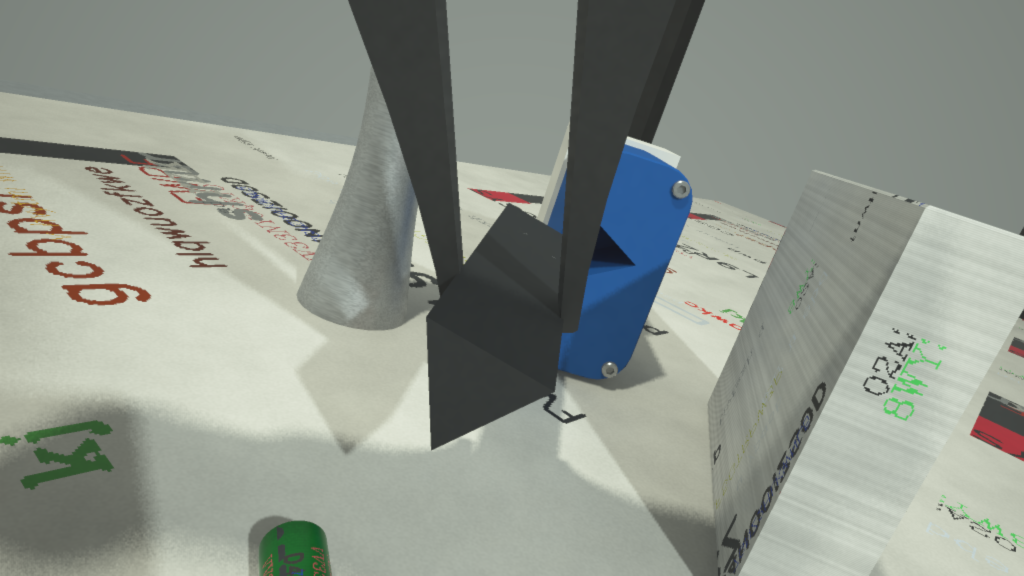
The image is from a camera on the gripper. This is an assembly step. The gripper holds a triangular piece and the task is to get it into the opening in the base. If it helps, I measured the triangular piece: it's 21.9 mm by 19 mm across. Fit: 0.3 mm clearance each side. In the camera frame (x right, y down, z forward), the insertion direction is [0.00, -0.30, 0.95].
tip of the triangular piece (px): (530, 239)
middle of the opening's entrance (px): (595, 252)
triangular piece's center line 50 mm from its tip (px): (511, 286)
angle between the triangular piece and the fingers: 60°
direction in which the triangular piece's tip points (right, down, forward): [0.11, -0.28, 0.95]
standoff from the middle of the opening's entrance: 5.5 mm
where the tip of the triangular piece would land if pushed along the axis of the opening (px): (529, 235)
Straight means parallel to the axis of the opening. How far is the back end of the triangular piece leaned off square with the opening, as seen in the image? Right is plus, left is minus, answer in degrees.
-6°
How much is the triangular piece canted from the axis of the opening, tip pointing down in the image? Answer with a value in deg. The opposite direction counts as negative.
1
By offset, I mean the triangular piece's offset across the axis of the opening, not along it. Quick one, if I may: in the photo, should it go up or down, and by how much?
Down, 5.5 mm
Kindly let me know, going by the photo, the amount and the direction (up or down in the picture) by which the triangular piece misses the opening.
Up, 5.5 mm
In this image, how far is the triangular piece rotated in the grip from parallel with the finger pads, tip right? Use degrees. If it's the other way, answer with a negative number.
6
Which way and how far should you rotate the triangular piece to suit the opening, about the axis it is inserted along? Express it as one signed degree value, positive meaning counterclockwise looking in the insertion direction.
-18°
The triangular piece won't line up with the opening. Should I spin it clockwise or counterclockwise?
Spin it 18° clockwise.
